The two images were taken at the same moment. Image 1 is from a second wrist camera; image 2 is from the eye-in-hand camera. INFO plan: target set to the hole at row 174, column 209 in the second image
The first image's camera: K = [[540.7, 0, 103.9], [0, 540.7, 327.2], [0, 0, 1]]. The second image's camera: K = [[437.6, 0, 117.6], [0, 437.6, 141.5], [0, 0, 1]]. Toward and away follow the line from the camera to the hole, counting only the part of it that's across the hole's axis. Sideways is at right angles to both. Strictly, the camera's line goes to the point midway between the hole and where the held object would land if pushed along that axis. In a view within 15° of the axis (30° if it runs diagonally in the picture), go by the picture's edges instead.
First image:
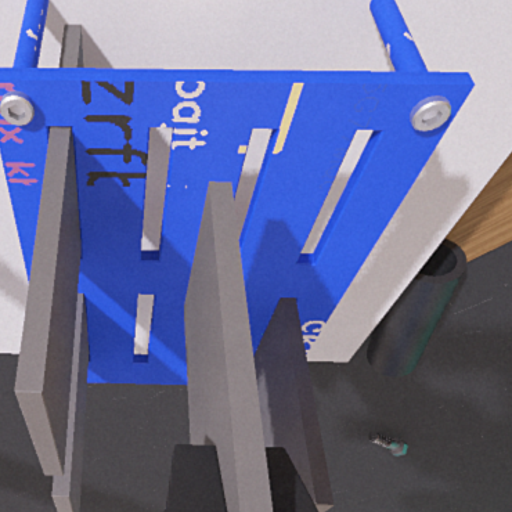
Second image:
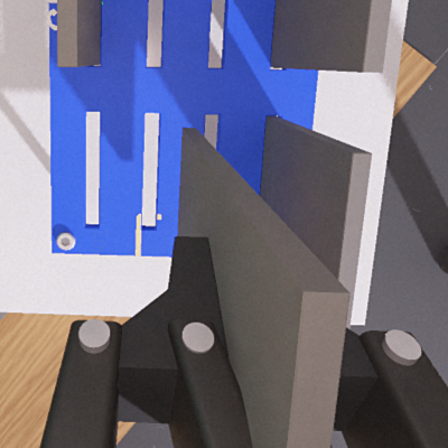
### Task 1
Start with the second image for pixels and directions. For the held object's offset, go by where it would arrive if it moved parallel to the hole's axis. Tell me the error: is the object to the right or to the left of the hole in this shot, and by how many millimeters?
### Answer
To the left, 9.6 millimeters

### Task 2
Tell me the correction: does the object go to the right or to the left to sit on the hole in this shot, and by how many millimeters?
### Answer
To the right, 9.6 millimeters

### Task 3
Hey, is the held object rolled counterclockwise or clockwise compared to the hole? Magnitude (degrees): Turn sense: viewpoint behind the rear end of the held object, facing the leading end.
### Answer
0 degrees
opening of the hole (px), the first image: (155, 204)
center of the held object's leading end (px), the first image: (203, 253)
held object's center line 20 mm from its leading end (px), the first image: (210, 333)
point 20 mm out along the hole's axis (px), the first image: (156, 273)
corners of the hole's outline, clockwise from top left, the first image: (150, 128), (174, 129), (159, 261), (140, 261)
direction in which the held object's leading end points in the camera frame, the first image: [0.04, -0.85, 0.53]
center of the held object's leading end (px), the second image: (185, 191)
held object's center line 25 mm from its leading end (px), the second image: (197, 220)
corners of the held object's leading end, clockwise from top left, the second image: (182, 127), (195, 127), (189, 253), (176, 252)
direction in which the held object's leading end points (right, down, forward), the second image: [0.03, -0.18, 0.98]
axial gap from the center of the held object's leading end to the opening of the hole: 15.8 mm
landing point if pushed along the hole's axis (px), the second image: (180, 178)
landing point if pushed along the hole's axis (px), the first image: (199, 199)
